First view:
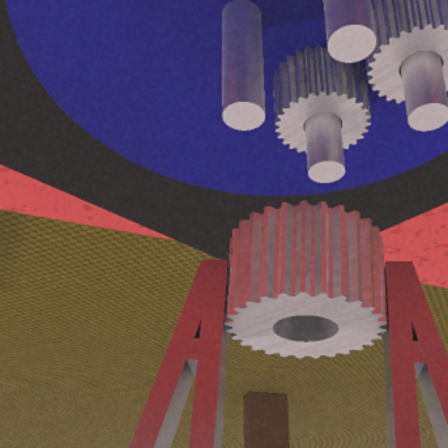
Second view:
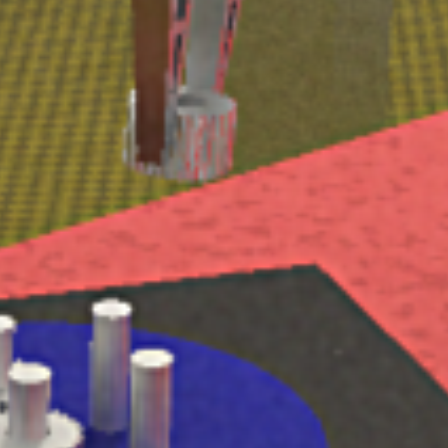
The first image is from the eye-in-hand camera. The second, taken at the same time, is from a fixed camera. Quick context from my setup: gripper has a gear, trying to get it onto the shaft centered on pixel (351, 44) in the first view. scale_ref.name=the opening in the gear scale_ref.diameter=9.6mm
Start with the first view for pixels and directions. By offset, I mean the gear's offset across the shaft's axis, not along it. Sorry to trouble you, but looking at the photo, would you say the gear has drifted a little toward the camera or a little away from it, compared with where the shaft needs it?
toward
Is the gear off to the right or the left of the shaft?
It's off to the left.
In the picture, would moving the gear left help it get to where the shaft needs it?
No
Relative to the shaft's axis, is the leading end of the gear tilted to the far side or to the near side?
Far side
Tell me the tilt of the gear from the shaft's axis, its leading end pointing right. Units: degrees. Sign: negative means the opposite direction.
3
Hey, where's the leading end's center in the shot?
(306, 245)
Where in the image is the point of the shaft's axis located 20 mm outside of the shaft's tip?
(361, 135)
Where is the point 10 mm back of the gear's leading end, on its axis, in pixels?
(305, 303)
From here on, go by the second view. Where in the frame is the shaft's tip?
(151, 358)
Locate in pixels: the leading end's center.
(176, 164)
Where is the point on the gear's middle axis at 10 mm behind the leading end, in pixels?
(181, 119)
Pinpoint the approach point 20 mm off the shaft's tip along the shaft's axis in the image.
(154, 270)
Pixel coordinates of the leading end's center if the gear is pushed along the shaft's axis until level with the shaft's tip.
(171, 340)
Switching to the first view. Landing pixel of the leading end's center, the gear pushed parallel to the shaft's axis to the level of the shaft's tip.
(293, 45)
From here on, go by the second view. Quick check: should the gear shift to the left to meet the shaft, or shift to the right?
It should shift to the left.
